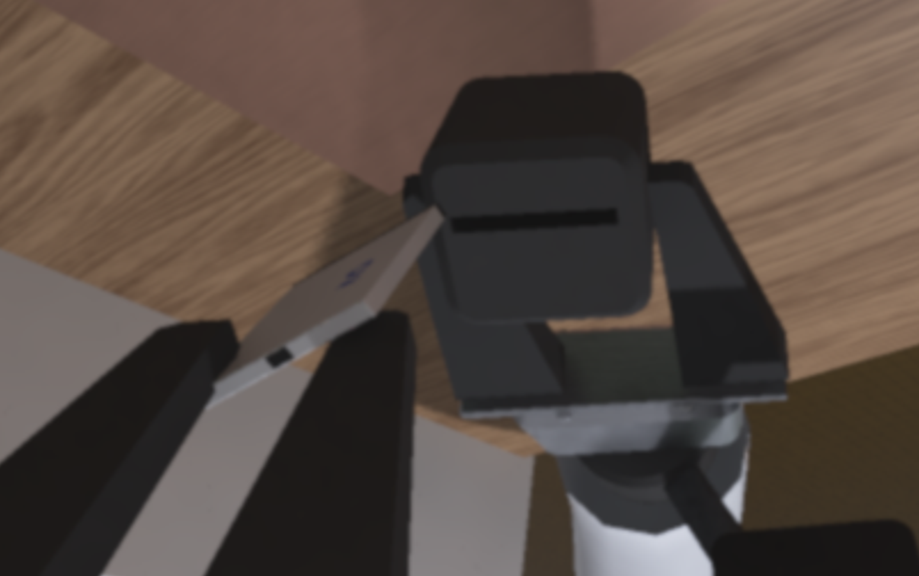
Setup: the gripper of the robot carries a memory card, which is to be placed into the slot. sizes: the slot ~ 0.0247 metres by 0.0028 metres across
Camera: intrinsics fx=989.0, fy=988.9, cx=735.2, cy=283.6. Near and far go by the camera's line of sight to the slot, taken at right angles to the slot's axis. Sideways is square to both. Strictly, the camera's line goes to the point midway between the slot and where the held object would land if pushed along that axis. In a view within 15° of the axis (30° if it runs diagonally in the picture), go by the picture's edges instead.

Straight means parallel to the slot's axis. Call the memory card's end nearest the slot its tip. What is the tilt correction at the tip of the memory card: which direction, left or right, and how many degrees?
Left, 4.6°
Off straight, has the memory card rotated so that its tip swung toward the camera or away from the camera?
Away from the camera
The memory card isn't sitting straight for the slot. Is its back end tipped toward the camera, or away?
Toward
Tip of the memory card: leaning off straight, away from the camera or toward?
Away
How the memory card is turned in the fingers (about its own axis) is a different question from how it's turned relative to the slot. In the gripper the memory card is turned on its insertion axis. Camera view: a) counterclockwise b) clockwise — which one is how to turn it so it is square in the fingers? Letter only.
b
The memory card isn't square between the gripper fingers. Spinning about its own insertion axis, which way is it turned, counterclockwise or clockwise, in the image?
counterclockwise
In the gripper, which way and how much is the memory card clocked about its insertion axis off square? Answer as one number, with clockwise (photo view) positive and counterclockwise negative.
-26.6°
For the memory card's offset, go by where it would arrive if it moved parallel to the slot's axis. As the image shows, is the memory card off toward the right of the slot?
No
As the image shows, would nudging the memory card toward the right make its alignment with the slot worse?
No
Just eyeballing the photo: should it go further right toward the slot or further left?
It should go further right.
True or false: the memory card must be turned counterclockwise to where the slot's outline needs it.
False
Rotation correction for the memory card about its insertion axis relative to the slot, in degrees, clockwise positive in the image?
+26.6
